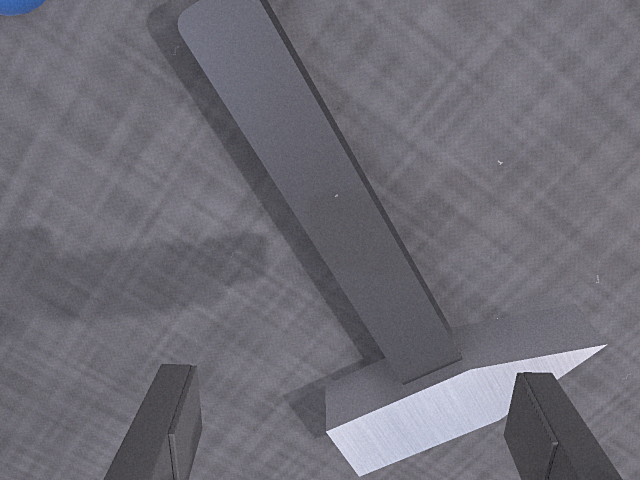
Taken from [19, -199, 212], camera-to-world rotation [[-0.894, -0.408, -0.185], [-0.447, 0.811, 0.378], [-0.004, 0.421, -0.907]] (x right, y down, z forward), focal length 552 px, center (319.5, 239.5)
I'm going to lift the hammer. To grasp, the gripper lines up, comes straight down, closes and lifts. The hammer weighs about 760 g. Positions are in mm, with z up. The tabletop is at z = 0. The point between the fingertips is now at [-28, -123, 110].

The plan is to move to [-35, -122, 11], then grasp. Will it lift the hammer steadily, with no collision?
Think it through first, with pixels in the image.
Open fingertips: [265, 237] and [447, 241]
Their height above the table: 11 mm
Way in: clear.
The fingers overlap it by 12 mm from their tips.
Width at the pads: 43 mm
Once gripped, the pads press on it about 20° from head-on.
Weight: about 760 g
Center of mass: [428, 375], 73 mm horizontally from the middle of where it's gripped
That's more twist than the pads can resist.
Answer: No.
